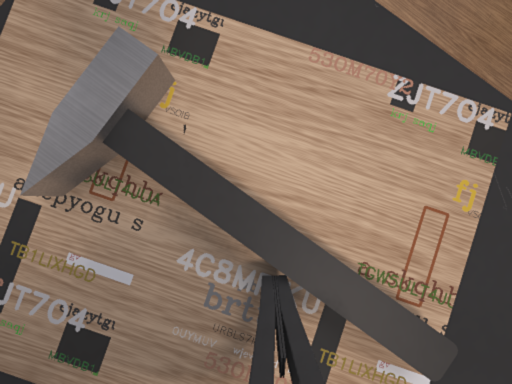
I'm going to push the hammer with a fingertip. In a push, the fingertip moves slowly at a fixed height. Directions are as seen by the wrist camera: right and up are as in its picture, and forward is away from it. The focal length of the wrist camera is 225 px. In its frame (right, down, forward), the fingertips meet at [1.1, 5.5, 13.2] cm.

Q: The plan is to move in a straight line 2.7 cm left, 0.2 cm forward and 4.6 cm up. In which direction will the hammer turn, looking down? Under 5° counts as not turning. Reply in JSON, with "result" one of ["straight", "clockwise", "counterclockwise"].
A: {"result": "counterclockwise"}

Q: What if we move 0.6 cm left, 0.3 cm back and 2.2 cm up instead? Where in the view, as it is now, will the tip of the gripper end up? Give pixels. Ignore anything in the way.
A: [264, 248]
